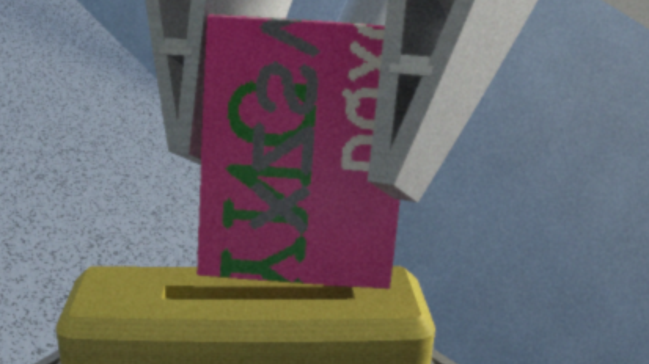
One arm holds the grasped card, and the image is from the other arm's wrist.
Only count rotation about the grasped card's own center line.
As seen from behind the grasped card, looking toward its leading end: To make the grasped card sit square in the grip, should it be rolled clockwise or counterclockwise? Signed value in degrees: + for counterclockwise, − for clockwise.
-24
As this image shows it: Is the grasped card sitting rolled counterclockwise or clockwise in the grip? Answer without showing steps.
counterclockwise
